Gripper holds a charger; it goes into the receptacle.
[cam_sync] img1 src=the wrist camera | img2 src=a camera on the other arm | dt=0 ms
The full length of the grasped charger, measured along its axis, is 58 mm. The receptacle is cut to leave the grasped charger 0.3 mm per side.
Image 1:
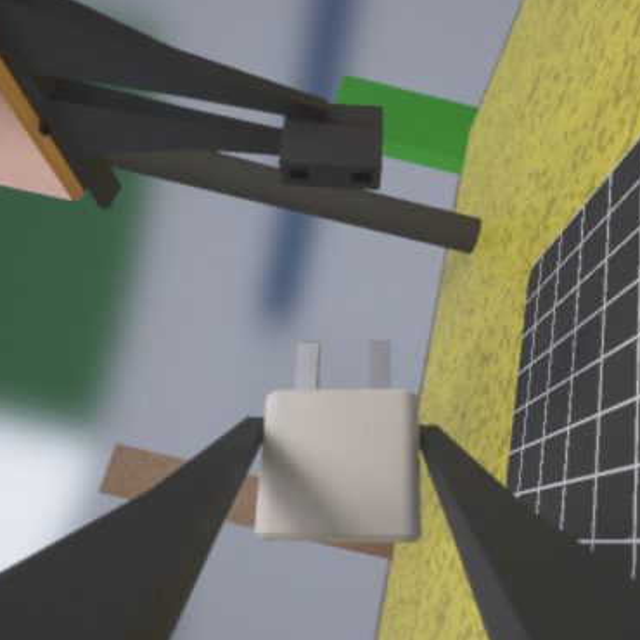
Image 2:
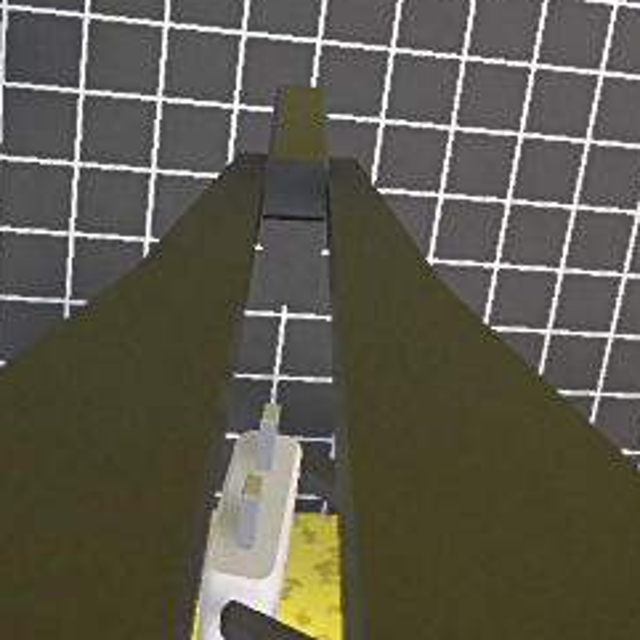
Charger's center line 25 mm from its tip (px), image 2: (254, 517)
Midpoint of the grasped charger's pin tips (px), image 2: (262, 446)
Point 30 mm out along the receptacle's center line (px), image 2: (284, 366)
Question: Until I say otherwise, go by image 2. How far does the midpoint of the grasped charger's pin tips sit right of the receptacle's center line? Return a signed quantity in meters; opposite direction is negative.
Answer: -0.0041
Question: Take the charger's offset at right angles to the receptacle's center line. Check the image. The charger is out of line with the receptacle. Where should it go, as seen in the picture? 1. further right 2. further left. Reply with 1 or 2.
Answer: 1
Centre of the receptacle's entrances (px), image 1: (330, 176)
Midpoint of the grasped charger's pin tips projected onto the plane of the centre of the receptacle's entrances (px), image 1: (352, 186)
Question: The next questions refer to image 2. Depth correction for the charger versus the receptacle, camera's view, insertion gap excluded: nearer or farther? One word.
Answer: nearer
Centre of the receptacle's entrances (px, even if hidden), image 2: (291, 251)
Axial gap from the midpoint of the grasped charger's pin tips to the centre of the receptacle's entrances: 0.0625 m
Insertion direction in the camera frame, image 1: [0.04, -0.92, 0.40]
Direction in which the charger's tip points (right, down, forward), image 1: [0.02, -0.93, 0.36]
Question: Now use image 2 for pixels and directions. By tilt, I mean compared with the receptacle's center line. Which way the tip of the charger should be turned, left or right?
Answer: It should be turned to the left.
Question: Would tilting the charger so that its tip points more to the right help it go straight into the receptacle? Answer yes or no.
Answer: no
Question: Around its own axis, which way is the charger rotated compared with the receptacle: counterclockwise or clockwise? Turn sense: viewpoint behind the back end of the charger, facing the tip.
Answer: Counterclockwise
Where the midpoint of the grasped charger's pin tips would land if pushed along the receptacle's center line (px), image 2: (273, 229)
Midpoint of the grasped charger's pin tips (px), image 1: (344, 343)
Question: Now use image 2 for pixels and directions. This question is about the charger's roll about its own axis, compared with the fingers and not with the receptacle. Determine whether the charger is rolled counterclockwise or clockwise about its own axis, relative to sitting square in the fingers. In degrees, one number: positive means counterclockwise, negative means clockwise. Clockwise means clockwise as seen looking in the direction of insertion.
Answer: 7.2
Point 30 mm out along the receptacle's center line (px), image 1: (325, 246)
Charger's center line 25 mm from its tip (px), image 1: (342, 421)
